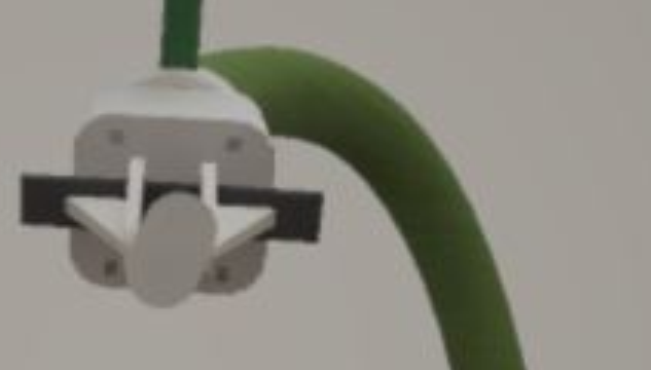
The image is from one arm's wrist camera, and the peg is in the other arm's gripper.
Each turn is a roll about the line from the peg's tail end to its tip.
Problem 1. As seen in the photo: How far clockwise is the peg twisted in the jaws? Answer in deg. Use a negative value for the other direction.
19.4

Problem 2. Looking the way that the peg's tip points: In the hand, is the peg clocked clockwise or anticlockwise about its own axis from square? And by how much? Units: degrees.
19.4° anticlockwise

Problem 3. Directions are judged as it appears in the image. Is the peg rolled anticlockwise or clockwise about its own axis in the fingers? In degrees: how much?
19.4° clockwise
